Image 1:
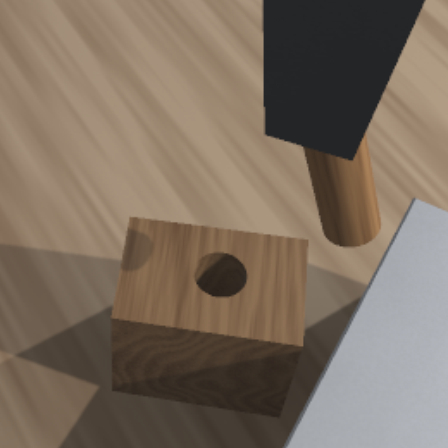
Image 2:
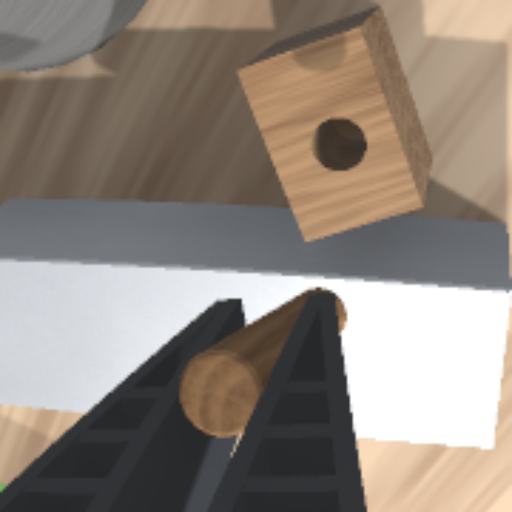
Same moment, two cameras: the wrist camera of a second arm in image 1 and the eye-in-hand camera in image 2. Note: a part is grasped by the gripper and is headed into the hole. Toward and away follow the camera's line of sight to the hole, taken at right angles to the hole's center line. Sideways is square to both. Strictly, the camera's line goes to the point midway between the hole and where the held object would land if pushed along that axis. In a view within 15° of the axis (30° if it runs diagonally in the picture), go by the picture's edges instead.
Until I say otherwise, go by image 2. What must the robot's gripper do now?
Tilt the part's back end 8.5 deg to the right and 16.9 deg further from the camera, pivoting on its tip. Move the part 9.7 mm to the left and 19.4 mm nearer to the camera. Then push it straight in.
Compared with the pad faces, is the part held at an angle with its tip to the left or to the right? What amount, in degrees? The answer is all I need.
0.8 deg left
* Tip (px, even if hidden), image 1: (352, 227)
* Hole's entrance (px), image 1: (220, 274)
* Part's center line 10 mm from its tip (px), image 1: (344, 188)
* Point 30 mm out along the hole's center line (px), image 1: (234, 188)
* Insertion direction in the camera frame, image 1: [0.06, 0.60, 0.80]
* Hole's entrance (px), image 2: (338, 144)
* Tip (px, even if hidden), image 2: (319, 315)
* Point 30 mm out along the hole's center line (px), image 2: (310, 194)
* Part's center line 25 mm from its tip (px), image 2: (286, 341)
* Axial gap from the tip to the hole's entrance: 31.1 mm
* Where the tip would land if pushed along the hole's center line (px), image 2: (345, 246)
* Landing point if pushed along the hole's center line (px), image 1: (321, 315)
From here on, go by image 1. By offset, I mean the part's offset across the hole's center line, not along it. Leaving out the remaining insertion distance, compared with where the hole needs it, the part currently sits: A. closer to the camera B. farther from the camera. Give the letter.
A
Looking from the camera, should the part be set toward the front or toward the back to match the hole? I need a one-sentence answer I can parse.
It should be set toward the back.
